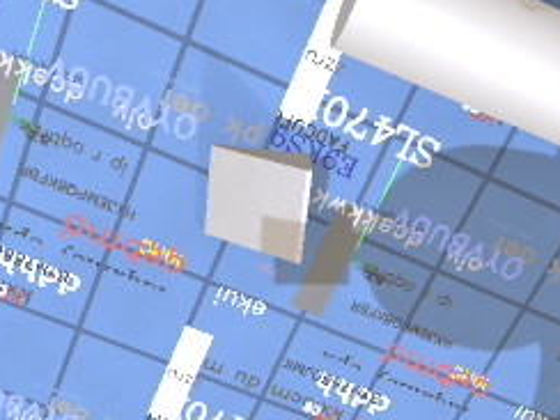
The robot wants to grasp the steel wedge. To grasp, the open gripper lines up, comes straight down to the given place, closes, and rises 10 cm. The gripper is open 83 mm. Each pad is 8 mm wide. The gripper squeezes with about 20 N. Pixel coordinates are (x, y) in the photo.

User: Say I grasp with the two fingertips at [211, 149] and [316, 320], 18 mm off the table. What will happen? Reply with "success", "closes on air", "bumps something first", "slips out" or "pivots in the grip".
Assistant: slips out
